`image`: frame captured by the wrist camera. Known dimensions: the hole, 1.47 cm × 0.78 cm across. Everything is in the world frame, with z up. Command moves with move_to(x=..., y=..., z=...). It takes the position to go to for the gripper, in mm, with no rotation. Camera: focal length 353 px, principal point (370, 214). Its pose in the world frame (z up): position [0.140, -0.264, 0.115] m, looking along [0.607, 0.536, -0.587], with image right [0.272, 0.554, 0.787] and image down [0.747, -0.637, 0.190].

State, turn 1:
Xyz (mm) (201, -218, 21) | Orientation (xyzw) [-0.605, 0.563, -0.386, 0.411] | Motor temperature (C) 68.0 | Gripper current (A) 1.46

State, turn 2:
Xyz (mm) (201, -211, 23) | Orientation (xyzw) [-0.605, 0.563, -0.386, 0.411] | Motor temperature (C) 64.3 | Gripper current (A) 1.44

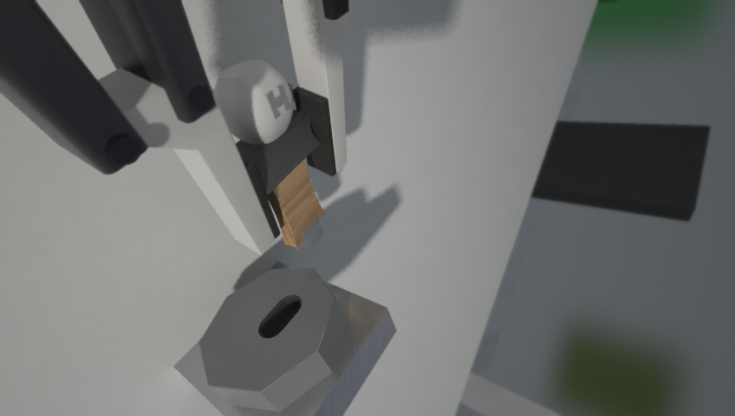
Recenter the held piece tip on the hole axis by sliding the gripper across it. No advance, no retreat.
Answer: move_to(x=201, y=-239, z=34)

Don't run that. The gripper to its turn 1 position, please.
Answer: move_to(x=201, y=-218, z=21)

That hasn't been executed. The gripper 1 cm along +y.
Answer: move_to(x=201, y=-201, z=23)
